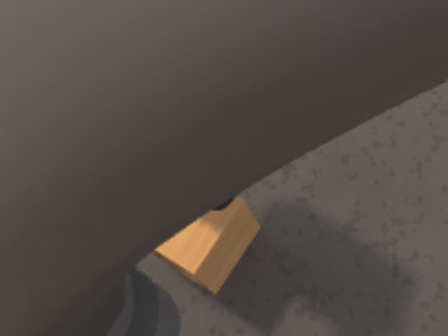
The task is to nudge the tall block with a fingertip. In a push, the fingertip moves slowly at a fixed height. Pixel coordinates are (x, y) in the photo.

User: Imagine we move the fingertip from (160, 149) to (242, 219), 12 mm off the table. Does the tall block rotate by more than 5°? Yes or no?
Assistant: Yes
